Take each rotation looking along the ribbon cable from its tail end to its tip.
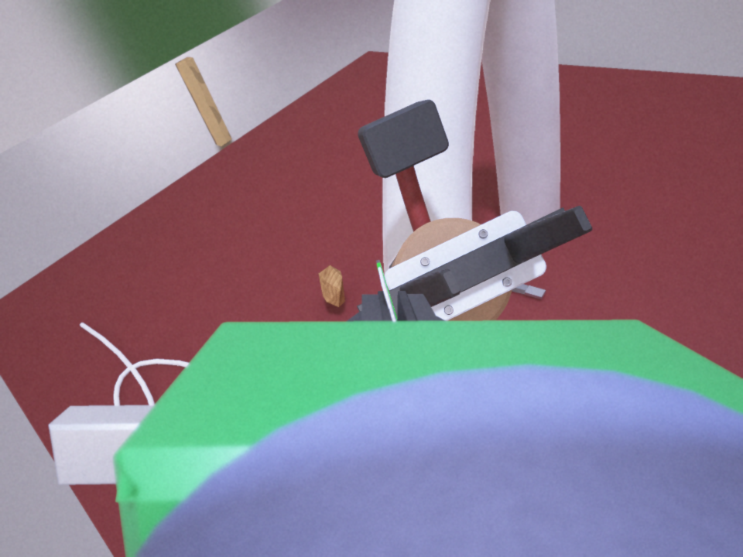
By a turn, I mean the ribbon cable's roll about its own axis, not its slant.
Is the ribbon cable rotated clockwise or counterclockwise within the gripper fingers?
counterclockwise
